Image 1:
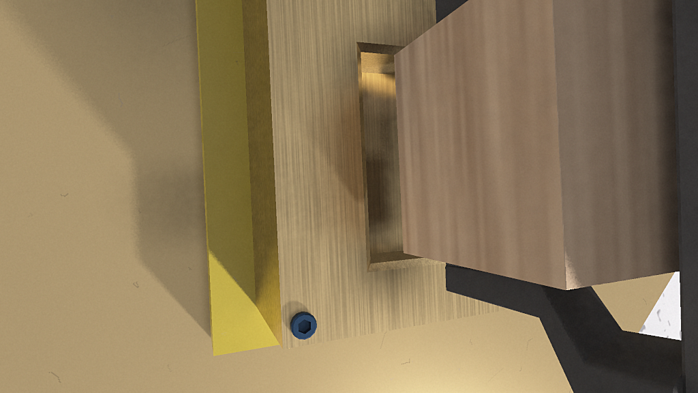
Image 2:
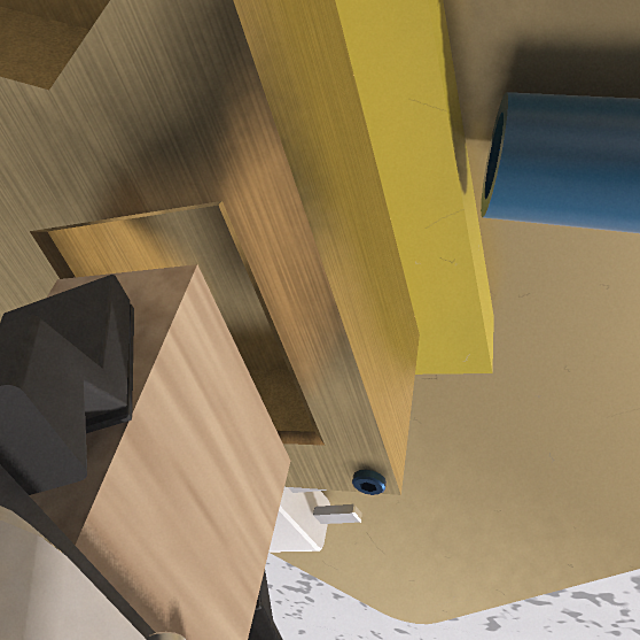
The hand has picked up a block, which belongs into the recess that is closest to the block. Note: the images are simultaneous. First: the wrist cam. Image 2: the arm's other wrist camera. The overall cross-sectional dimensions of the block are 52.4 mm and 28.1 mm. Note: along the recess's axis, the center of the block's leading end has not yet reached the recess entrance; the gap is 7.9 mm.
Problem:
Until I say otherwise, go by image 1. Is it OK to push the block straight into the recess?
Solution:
Yes. It's lined up and straight, so push it straight in.
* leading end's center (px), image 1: (443,153)
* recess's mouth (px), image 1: (424,156)
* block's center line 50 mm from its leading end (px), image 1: (616,118)
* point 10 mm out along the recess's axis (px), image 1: (443,152)
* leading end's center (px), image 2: (181,374)
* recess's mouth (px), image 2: (185,344)
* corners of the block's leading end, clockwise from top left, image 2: (57,279), (197,263), (290,460), (169,454)
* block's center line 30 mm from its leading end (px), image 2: (125,514)
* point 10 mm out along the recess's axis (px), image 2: (170,383)
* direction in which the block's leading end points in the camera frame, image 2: [0.33, -0.70, 0.64]
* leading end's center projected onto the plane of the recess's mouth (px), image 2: (193,344)
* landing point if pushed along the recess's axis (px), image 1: (428,156)

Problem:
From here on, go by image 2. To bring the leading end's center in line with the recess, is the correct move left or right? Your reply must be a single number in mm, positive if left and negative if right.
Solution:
1

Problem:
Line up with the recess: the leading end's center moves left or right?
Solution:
left
